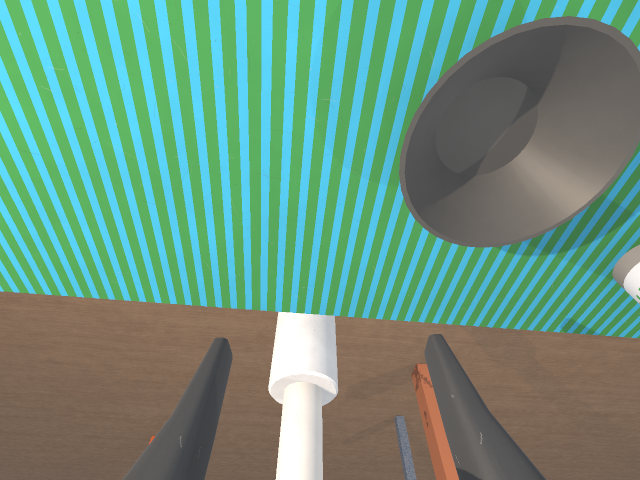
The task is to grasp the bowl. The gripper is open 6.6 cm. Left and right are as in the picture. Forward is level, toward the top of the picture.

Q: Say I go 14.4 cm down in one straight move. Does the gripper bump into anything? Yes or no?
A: No
